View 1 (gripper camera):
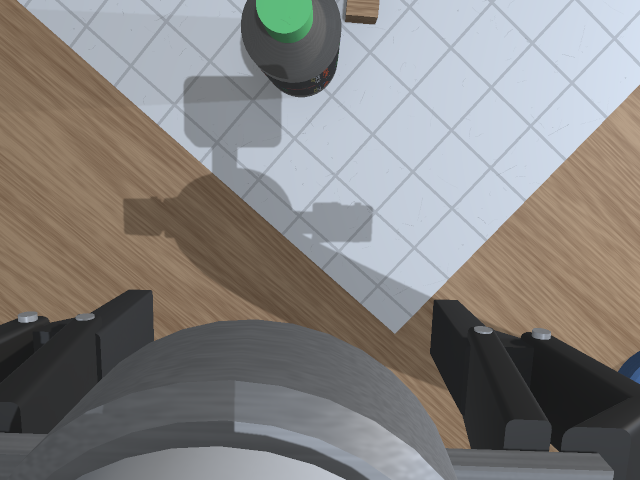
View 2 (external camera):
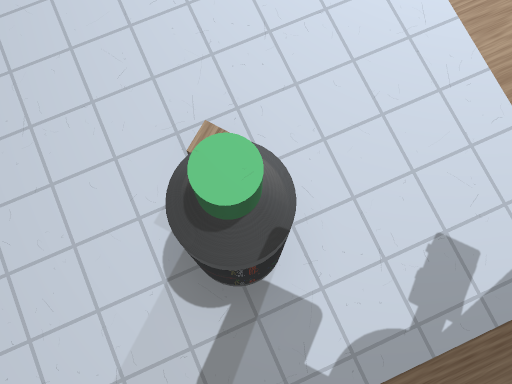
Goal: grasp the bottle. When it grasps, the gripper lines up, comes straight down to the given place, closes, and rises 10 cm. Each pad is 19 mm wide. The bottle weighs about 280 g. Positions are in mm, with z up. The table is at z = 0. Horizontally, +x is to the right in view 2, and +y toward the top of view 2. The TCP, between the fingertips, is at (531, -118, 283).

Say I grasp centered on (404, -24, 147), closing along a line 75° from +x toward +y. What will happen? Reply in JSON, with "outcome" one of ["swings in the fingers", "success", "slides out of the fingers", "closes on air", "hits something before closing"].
{"outcome": "hits something before closing"}
